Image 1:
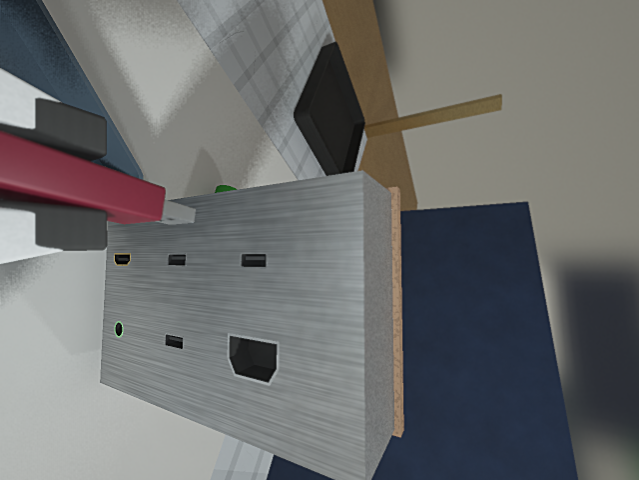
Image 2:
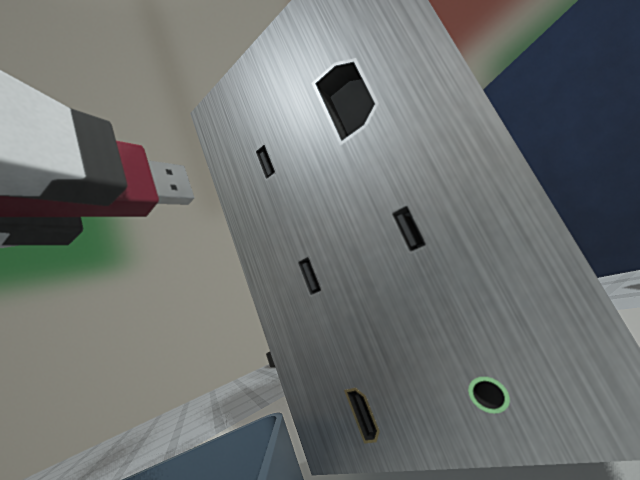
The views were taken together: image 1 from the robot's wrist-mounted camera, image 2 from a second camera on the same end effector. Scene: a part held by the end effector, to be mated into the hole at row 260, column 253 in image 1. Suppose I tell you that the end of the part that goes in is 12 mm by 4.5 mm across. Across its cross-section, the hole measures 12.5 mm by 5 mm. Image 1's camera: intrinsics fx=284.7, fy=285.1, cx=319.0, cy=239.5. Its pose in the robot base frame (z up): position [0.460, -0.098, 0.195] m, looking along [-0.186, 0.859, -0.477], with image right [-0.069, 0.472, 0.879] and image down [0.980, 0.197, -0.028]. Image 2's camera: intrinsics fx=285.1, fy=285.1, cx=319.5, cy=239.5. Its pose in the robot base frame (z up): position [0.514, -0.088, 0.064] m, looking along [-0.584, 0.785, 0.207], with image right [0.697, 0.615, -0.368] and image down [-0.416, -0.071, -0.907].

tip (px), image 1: (182, 217)
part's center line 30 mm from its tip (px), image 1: (66, 186)
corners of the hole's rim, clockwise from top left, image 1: (241, 254), (266, 254), (266, 267), (241, 266)
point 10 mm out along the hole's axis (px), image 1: (234, 260)
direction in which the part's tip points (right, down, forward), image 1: [0.48, 0.17, 0.86]
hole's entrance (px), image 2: (265, 161)
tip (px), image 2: (186, 185)
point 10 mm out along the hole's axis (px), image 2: (245, 155)
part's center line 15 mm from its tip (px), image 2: (133, 180)
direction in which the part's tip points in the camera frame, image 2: [0.59, -0.06, 0.80]
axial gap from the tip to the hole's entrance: 26.1 mm
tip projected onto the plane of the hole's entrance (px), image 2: (246, 195)
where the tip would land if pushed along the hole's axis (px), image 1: (241, 225)
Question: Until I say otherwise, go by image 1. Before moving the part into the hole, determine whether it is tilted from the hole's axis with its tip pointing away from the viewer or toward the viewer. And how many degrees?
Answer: toward, 0.8 degrees
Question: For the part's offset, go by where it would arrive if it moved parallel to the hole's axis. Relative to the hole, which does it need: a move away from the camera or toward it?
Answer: toward
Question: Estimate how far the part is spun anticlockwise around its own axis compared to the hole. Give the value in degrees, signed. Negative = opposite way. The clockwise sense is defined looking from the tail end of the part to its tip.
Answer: 0.0
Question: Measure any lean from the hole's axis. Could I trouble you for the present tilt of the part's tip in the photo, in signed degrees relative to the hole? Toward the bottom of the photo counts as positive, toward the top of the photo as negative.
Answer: +6.4°
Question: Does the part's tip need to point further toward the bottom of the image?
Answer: No
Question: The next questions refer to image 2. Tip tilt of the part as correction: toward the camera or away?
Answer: As correction, the tip should be tilted 4.6° away from the camera.
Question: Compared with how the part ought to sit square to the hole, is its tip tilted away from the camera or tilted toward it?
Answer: Toward it
